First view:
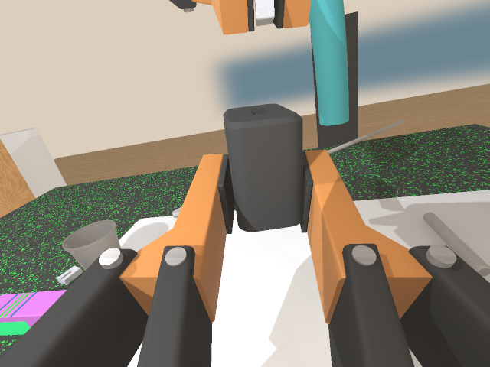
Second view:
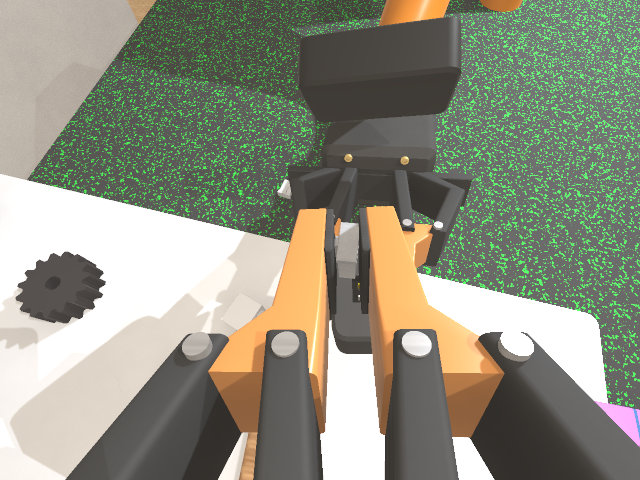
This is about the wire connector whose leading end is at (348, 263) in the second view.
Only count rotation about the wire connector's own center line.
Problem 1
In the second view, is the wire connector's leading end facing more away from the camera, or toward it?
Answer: away
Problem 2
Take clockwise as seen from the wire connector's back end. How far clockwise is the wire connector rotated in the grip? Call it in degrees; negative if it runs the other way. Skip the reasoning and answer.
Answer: +8
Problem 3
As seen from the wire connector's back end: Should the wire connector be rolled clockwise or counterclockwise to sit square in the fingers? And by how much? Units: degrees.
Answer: counterclockwise, 8°
